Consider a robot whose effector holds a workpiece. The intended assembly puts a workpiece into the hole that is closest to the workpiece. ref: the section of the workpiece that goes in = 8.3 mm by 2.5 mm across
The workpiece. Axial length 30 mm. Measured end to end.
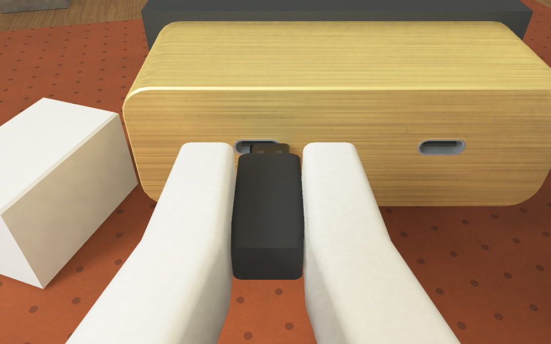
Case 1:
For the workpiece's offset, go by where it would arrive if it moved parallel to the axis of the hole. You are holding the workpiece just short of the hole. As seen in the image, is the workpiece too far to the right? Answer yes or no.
Yes
